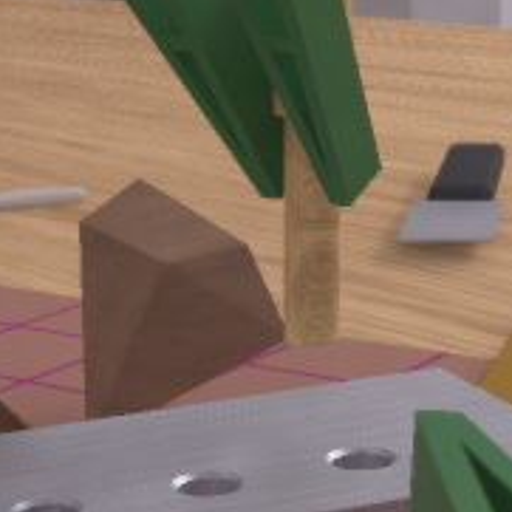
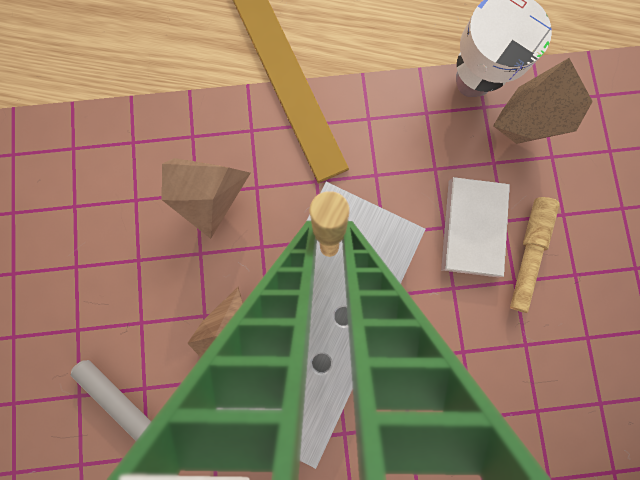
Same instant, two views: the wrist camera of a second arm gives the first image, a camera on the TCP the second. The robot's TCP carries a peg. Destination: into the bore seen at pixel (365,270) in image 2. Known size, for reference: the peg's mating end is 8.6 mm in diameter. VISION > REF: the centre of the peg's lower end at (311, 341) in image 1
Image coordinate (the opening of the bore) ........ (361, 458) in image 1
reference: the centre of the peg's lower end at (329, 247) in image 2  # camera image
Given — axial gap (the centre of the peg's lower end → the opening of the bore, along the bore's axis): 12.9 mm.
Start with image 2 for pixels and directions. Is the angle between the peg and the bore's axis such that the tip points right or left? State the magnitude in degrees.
Right, 2°
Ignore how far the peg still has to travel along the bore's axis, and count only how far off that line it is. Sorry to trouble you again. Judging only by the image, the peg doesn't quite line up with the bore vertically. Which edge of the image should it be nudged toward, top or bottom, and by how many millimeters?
Bottom, 9.8 mm
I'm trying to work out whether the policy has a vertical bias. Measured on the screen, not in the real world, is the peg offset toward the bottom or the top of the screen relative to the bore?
Top
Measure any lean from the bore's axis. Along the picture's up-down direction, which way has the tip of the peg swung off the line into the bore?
Downward
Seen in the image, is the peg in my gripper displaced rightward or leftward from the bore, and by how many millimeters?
Leftward, 17.8 mm
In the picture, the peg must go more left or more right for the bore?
More right
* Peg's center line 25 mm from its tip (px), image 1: (312, 179)
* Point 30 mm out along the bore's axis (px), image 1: (360, 259)
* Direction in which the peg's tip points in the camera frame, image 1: [0.03, 0.96, 0.29]
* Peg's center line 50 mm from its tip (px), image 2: (329, 219)
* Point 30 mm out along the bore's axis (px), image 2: (374, 266)
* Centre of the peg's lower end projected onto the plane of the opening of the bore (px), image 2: (328, 250)
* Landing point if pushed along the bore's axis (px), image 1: (312, 419)
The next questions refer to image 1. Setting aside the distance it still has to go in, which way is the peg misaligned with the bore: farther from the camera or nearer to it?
Farther
